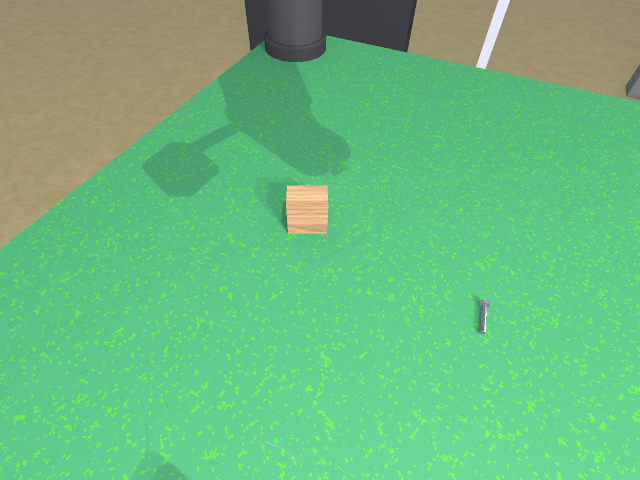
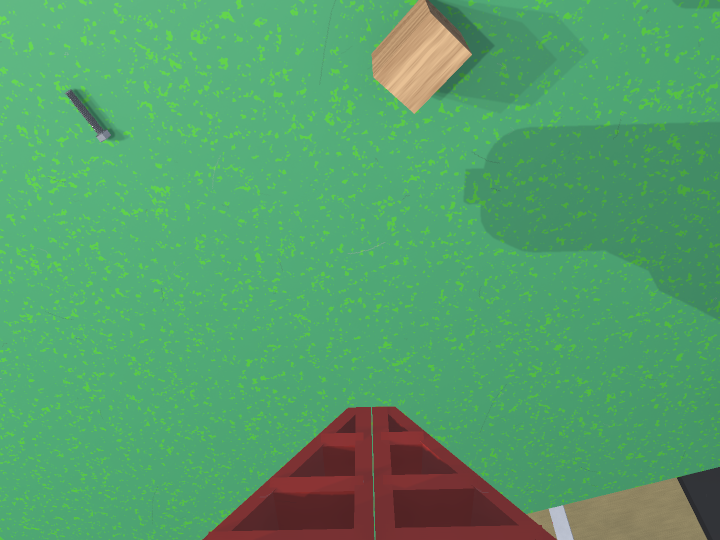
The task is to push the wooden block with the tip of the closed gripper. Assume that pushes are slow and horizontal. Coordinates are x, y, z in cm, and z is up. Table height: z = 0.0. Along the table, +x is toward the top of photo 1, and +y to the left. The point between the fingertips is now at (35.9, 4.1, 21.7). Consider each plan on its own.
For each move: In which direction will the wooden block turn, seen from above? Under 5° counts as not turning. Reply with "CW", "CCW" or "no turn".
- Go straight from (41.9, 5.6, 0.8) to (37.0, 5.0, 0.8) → CW
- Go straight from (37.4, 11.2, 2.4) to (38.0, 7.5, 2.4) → CW
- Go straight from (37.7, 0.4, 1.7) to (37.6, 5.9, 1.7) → CCW
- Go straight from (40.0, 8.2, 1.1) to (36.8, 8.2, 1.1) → CCW
